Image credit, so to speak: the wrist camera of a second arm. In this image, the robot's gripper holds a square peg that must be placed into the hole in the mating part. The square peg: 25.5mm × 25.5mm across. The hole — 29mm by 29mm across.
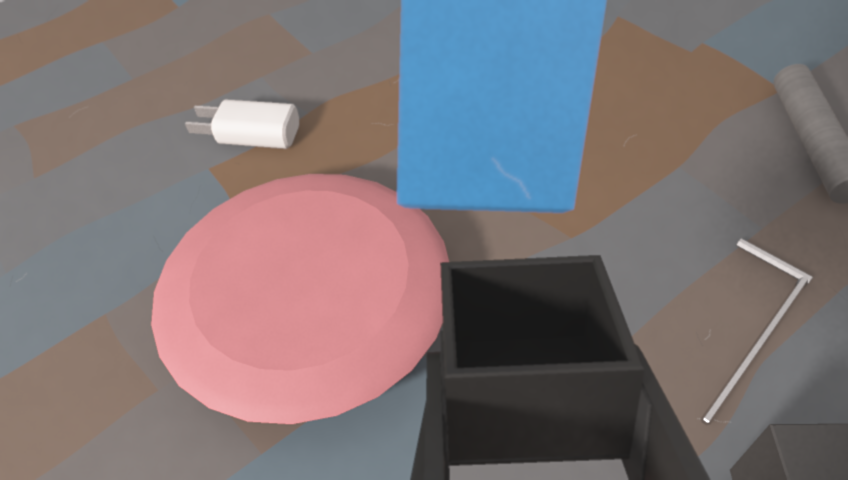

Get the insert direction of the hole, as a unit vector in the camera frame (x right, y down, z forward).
[0.06, 0.83, 0.55]

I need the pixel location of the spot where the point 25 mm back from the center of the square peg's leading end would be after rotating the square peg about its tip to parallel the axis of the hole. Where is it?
(475, 23)

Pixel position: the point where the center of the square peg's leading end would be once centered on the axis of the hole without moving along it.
(536, 170)

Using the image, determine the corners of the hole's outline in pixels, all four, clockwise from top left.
(450, 266), (592, 260), (628, 359), (456, 366)

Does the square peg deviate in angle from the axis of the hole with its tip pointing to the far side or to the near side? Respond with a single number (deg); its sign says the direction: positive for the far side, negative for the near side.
-6

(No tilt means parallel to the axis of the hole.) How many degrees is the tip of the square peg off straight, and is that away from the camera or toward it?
6°, toward the camera

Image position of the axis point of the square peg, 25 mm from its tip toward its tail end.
(491, 19)

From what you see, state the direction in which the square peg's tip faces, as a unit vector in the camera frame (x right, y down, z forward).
[-0.04, 0.89, 0.46]

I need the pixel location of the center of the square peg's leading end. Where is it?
(477, 180)

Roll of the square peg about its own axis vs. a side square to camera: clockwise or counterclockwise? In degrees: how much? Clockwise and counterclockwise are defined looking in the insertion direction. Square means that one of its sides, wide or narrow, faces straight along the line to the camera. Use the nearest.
Counterclockwise, 6°

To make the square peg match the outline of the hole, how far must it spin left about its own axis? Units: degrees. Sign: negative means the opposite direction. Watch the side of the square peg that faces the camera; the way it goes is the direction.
0

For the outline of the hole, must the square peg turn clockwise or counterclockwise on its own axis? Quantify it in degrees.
0°

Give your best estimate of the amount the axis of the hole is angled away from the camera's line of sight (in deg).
51°

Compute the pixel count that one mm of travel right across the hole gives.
5.4

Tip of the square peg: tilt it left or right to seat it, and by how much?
Right by 5°

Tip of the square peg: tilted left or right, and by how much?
Left by 5°

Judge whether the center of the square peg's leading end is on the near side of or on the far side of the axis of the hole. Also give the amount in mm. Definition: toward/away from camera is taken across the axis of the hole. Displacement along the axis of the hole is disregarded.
Near side, 3.4 mm

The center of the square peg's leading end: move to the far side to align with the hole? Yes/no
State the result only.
Yes

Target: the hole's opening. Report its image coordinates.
(530, 308)

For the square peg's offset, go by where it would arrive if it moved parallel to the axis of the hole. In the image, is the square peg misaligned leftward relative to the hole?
Yes

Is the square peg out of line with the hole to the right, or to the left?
left
